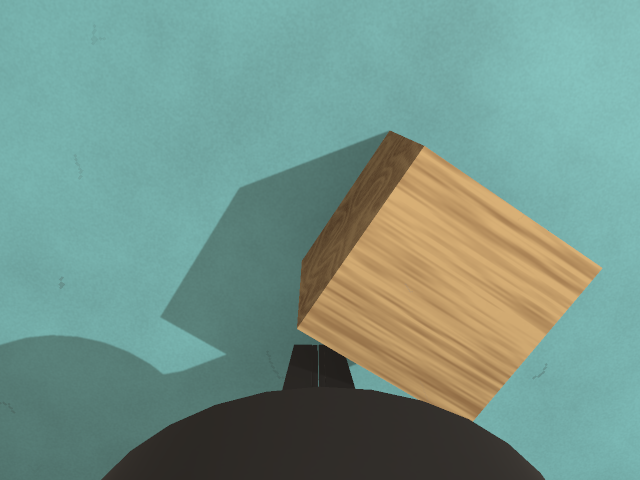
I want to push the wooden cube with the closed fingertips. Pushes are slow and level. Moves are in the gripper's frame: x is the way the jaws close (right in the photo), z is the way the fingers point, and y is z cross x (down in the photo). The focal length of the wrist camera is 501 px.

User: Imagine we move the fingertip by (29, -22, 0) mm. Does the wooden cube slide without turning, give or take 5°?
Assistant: No
